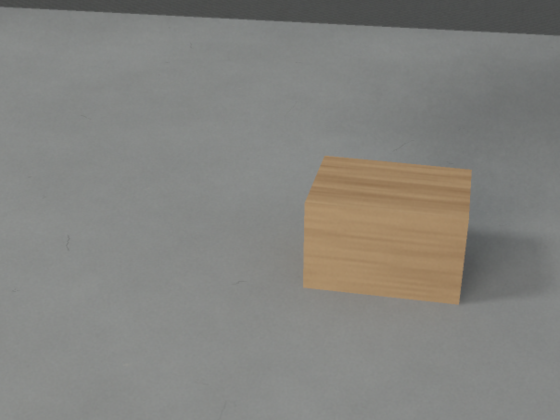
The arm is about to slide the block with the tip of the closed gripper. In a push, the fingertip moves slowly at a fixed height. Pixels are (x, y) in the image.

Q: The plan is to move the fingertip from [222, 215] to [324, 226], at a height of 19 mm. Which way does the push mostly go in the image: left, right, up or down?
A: right

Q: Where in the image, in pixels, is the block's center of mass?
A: [389, 227]

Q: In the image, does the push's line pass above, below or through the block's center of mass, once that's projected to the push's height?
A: Below it

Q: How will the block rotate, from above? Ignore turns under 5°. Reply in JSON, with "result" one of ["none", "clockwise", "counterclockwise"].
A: {"result": "counterclockwise"}
